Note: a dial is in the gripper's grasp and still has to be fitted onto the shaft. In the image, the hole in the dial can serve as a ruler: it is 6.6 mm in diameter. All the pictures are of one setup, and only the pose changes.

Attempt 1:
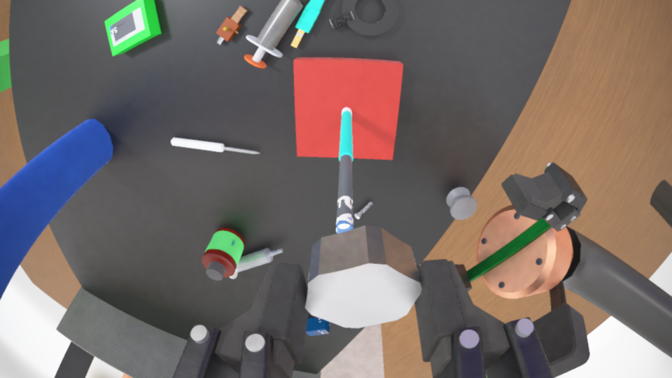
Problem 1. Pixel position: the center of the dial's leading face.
(360, 264)

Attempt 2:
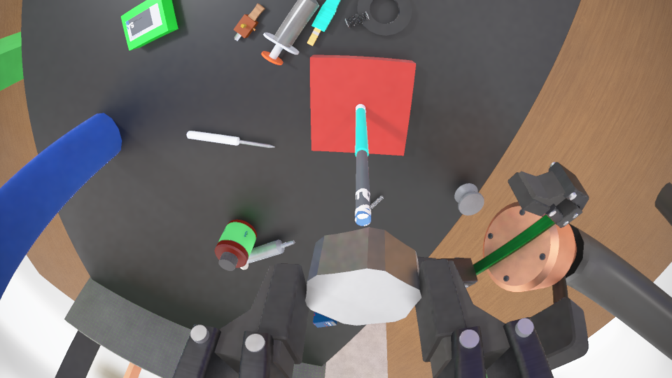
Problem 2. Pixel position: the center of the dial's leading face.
(363, 263)

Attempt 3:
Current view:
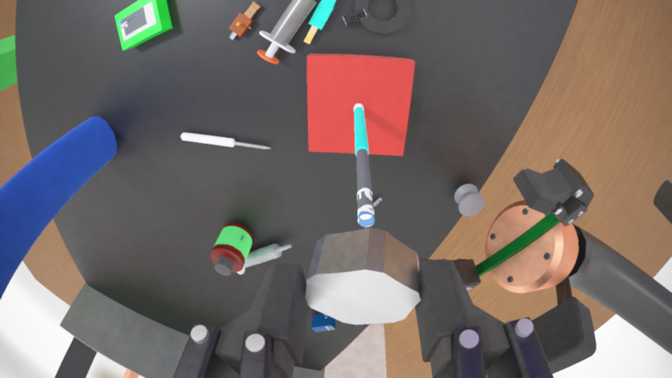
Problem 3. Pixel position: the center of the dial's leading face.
(364, 263)

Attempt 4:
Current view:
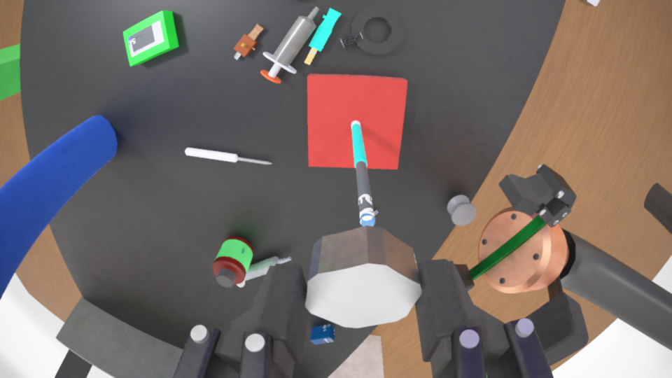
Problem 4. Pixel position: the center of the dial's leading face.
(361, 264)

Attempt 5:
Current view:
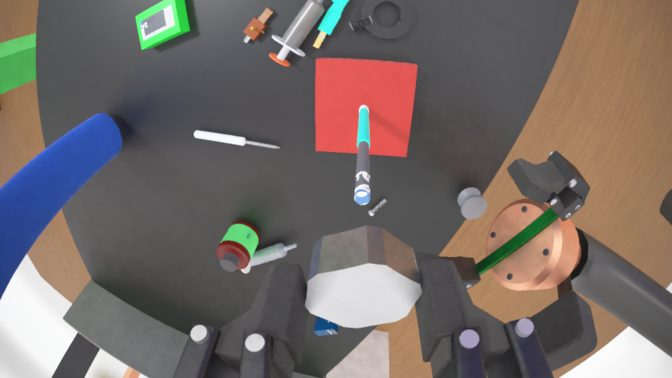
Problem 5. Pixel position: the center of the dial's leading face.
(361, 264)

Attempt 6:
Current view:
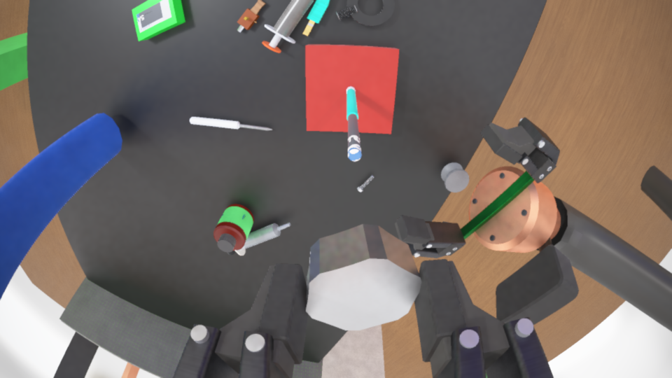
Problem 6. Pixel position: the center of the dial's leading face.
(358, 265)

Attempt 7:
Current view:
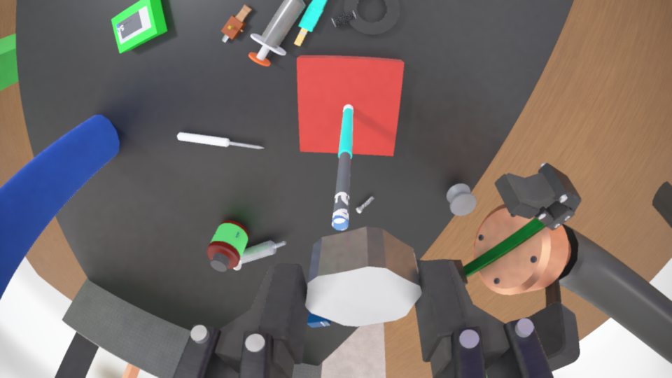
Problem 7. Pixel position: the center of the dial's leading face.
(361, 264)

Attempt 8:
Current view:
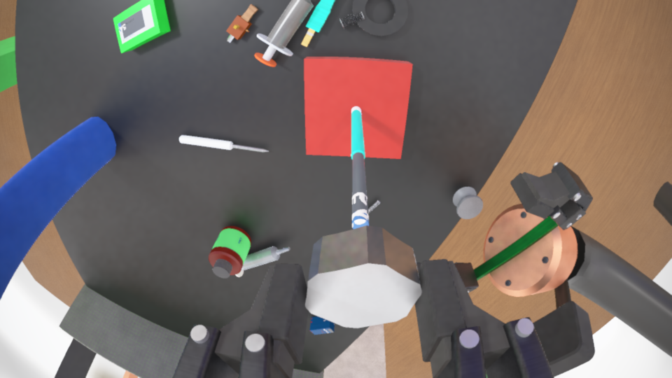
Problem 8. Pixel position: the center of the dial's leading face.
(361, 264)
